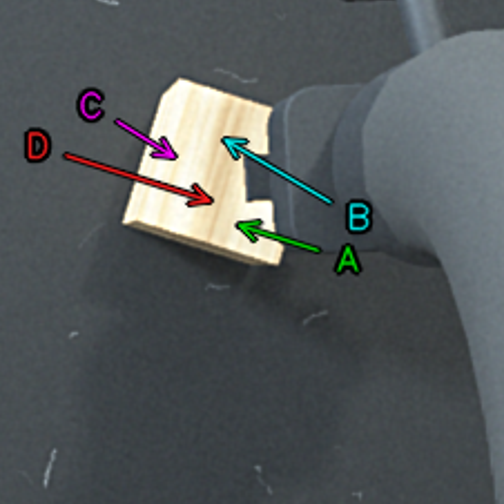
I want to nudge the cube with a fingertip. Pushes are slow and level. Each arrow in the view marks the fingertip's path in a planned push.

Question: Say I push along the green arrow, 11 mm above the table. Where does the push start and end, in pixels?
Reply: From (318, 250) to (239, 225)

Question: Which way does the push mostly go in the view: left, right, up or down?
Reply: left

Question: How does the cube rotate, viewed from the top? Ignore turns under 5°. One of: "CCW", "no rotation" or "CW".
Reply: CW
